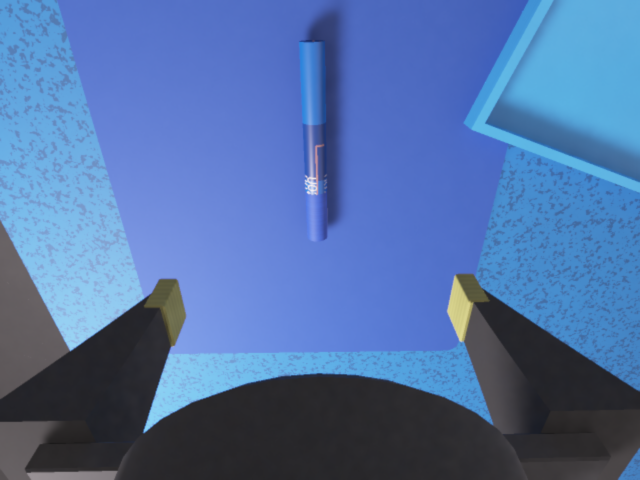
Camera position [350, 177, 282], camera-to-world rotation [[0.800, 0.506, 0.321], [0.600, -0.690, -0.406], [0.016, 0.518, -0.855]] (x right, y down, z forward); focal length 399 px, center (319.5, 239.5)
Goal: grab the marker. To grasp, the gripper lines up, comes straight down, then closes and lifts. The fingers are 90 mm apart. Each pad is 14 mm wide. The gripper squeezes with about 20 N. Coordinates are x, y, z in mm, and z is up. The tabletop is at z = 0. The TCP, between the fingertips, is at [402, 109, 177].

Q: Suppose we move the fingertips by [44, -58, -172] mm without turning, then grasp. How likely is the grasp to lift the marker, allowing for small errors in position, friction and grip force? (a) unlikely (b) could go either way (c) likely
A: c
